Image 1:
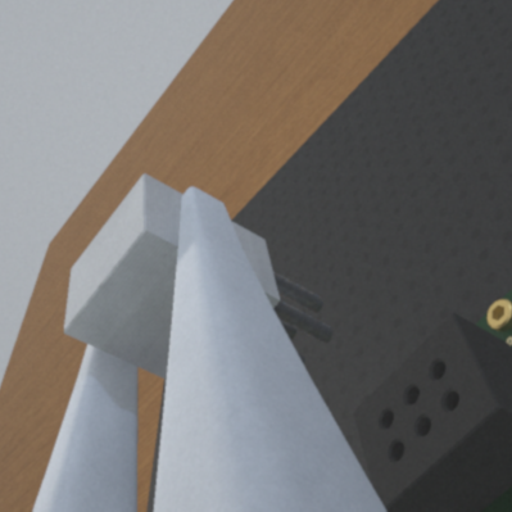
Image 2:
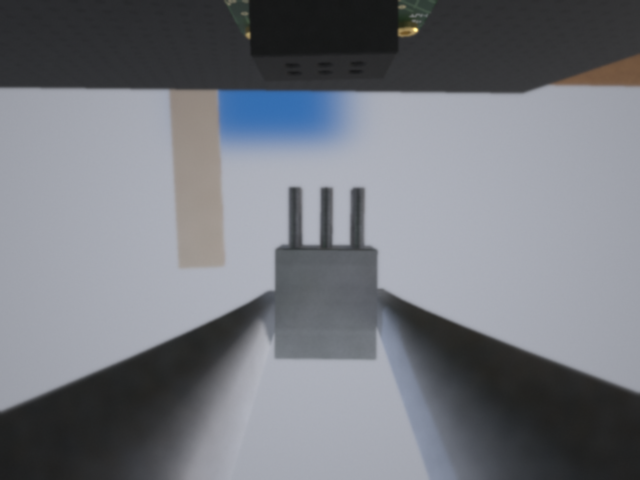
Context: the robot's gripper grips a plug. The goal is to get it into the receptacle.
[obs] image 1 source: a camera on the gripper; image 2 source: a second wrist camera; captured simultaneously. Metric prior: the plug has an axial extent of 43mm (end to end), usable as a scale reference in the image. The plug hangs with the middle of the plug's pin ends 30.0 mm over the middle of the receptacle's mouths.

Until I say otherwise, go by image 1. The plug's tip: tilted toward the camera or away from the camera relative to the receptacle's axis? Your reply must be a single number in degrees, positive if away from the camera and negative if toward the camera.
4
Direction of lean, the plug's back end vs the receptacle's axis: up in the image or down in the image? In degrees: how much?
0°
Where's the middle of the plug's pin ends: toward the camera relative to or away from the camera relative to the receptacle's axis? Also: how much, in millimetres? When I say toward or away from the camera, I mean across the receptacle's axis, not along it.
away, 0.1 mm
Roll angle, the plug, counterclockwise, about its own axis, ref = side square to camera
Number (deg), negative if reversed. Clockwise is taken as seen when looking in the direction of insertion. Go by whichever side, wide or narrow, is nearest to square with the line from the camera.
-34
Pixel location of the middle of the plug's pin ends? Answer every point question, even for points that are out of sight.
[295, 347]
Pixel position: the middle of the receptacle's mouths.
[416, 409]
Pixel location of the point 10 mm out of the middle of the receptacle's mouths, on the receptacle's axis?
[377, 389]
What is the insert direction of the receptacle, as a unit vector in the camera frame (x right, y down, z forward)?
[0.84, 0.49, 0.25]
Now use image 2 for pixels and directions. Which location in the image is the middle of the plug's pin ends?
[326, 188]
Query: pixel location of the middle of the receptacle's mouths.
[324, 69]
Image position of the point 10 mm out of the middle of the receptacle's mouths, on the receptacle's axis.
[325, 109]
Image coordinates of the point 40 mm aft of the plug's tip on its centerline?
[325, 341]
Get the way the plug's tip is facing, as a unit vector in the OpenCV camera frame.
[0.01, -1.00, -0.05]
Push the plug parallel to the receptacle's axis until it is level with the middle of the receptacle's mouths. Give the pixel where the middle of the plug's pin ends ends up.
[324, 69]
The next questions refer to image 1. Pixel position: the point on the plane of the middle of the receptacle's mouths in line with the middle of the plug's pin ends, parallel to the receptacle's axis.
[416, 409]
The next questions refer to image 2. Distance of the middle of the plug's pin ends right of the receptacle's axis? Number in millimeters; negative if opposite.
0.0
